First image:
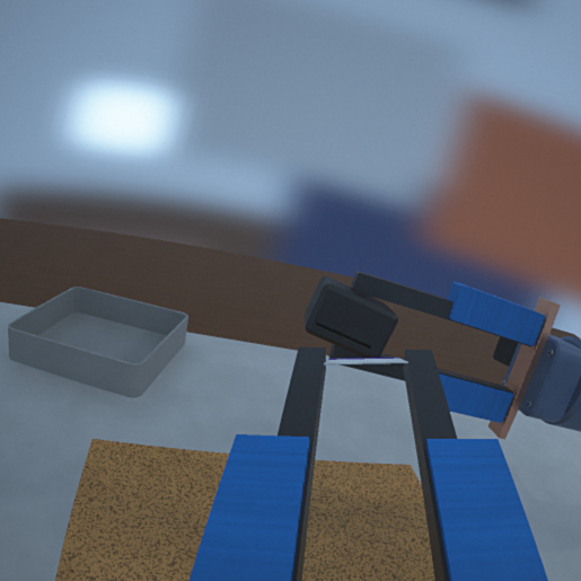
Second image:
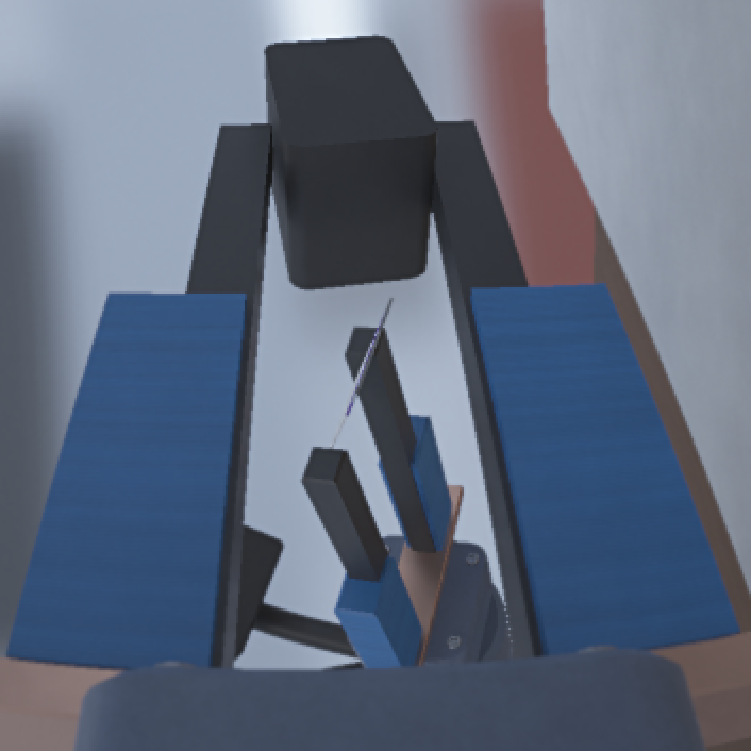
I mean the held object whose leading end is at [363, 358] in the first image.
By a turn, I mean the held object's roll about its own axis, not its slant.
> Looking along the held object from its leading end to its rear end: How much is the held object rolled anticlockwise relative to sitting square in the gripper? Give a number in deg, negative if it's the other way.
-2
